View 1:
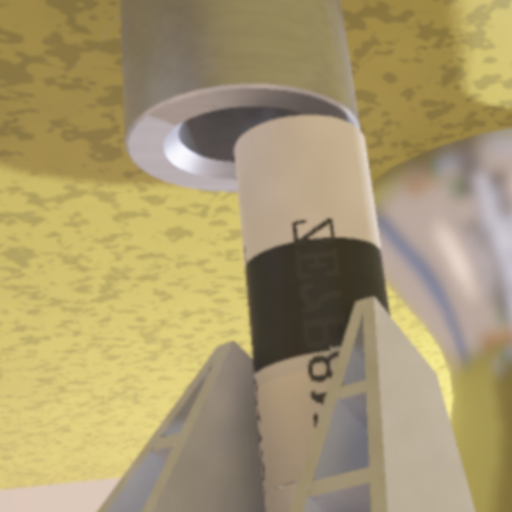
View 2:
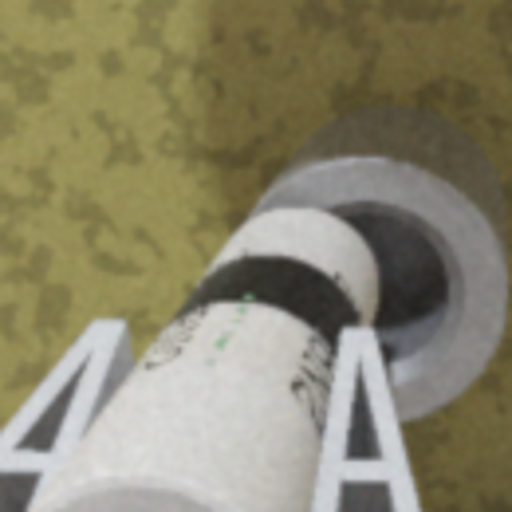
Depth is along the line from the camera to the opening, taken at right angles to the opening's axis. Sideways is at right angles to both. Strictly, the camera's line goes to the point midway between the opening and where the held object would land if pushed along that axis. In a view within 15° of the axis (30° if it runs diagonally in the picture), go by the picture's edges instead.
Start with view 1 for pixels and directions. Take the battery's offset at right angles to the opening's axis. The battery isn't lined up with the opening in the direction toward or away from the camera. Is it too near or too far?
Too near
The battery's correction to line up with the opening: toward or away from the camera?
Away
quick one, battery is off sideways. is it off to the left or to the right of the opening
to the right
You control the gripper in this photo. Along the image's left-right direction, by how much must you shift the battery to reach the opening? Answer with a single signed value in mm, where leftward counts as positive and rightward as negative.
+7.4 mm
